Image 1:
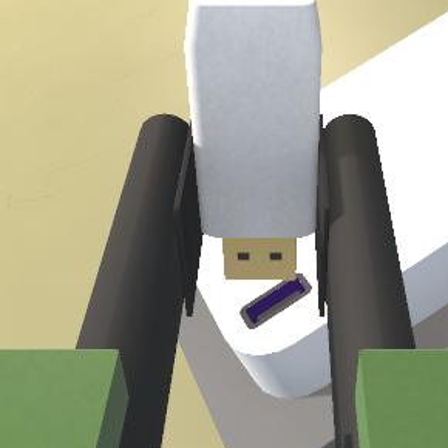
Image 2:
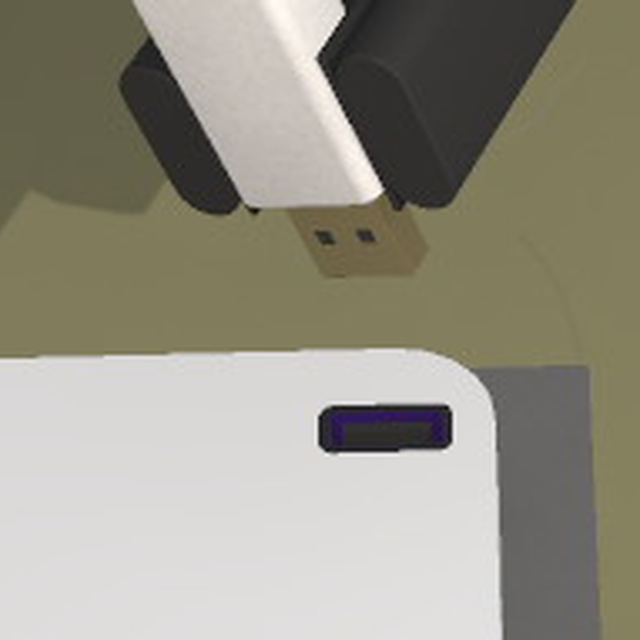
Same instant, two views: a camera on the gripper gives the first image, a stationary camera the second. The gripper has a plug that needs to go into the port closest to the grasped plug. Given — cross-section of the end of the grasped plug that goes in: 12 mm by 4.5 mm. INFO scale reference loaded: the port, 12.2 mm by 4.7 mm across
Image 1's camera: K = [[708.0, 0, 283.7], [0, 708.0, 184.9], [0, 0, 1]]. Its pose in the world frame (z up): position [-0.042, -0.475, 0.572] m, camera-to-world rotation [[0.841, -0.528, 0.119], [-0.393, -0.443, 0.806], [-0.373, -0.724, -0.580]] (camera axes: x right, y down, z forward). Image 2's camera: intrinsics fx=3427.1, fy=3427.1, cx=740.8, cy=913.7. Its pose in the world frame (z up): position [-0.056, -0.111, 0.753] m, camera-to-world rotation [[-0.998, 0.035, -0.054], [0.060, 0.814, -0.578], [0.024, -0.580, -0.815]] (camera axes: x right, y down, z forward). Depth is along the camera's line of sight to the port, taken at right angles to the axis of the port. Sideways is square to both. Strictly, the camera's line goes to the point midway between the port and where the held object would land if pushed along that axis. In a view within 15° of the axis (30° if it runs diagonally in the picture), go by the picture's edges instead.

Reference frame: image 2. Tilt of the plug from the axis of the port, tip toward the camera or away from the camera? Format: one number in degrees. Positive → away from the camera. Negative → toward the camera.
-10

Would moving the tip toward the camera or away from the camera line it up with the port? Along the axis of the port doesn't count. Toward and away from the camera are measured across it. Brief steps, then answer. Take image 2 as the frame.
Image 2: tip at [376, 264], port at [385, 428]
Image 1: tip at [260, 271], port at [275, 300]
Let g be the gap along the axis, d the offset away from image 2's camera, and s the offset to the right in image 2
s ≈ 0.5 mm
In image 2 it looks 17.4 mm out along the axis: 0.69 g + 0.72 d = 17.4
In image 1 it looks 5.4 mm out along the axis: 0.73 g - 0.68 d - 0.06 s = 5.4
Solving: g = 15.8 mm, d = 9.0 mm
Final answer: toward

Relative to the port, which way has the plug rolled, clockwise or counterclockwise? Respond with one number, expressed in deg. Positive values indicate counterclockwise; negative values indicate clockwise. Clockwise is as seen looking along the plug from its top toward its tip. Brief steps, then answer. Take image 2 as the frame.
Across its tip, its midline runs from [330, 265] to [422, 263]
Matched to the port, that would run from [325, 280] to [427, 247]
So it's rolled about 25° clockwise
Final answer: -25

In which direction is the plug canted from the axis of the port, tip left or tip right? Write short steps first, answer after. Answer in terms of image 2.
Tip at [376, 264]
30 mm back along its center line: [255, 36]
If it were straight, that would be at [357, 44]
The difference has a component of 101.5 px left
At about 9.99 px/mm, that's 101.5 / 9.99 = 10.2 mm
Its top leans asin(10.2 / 30) = 20° that way, so its tip points right
Final answer: right
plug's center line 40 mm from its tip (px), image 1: [254, 59]
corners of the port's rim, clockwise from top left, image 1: [244, 310], [297, 276], [307, 289], [253, 324]
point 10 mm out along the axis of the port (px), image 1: [255, 266]
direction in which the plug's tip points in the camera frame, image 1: [0.00, 0.79, 0.61]
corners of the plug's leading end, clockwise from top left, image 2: [339, 251], [431, 249], [413, 277], [322, 279]
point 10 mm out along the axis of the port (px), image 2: [380, 363]
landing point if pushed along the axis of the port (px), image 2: [385, 368]
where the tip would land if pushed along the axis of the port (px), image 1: [294, 328]
